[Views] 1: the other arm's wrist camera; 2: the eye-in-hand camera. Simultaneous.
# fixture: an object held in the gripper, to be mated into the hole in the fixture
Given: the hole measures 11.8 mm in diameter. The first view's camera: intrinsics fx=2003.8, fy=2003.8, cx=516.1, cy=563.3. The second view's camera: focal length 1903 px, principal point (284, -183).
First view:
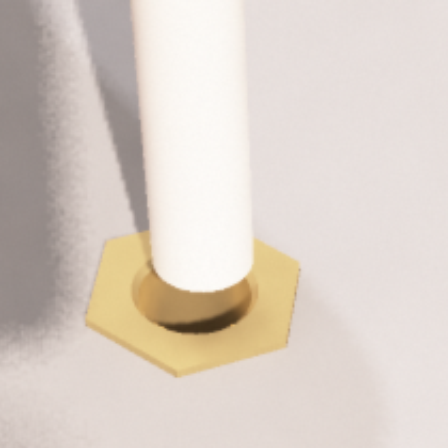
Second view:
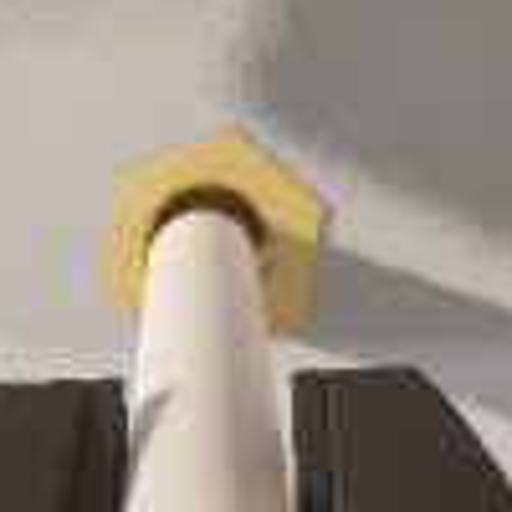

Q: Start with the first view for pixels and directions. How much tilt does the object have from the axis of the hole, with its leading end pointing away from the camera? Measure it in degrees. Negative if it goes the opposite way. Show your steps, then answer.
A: If it were straight, the object would be seen about 47° from end-on
It's seen about 49° from end-on
Its tail end leans 49 - 47 = 2° further from the camera, so its leading end points nearer to the camera
So: -2
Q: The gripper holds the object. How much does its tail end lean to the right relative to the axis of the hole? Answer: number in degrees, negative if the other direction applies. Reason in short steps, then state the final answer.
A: Leading end at (202, 258)
20 mm back along its center line: (193, 97)
If it were straight, that would be at (198, 101)
The difference has a component of 5.4 px to the left
At about 10.64 px/mm, that's 5.4 / 10.64 = 0.5 mm
Its tail end leans asin(0.5 / 20) = 1° that way, so its leading end points to the right
So: -1
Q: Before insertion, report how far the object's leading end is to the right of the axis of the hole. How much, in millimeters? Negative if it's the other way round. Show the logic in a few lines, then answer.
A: Leading end at (202, 258), hole at (195, 289)
Gap along the axis ≈ 4.5 mm
Pushed straight in, it lands at (203, 290)
Its miss has a component of 8.7 px to the right
Scale that way ≈ 9.69 px/mm
Offset = 8.7 / 9.69 = 0.9 mm
So: +0.9
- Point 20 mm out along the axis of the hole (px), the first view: (190, 138)
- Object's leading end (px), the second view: (202, 265)
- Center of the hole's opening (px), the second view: (209, 246)
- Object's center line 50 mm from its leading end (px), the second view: (205, 424)
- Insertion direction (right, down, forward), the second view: [-0.01, 0.01, 1.00]
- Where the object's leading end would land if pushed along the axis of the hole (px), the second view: (204, 254)
